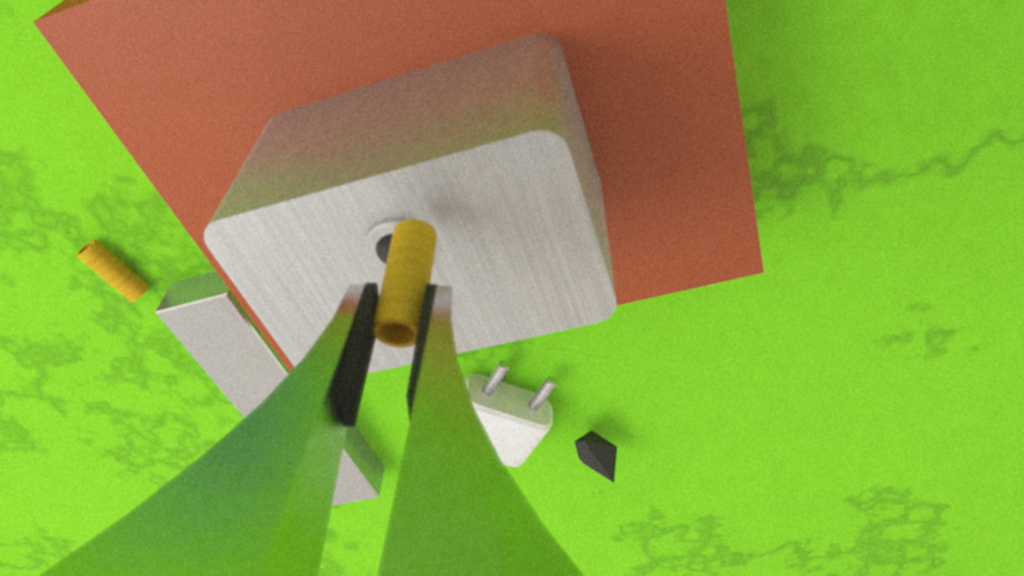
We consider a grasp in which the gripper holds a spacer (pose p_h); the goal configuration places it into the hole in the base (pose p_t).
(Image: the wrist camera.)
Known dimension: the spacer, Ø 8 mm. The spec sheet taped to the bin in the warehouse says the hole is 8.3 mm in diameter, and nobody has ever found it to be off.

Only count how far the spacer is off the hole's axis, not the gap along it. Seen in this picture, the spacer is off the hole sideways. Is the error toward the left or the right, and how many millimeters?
Toward the right, 2.6 mm
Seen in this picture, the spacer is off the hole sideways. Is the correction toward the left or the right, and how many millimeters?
Toward the left, 2.6 mm
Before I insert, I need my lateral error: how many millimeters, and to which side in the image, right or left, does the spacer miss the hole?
2.6 mm, right
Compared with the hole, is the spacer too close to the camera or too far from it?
Too close
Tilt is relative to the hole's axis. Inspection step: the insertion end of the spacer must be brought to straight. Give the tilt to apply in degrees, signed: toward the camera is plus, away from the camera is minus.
-9°
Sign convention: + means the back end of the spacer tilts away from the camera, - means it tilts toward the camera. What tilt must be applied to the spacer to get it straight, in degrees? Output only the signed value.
-9
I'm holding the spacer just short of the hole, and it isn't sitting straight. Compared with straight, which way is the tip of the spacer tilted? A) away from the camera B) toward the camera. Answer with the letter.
B
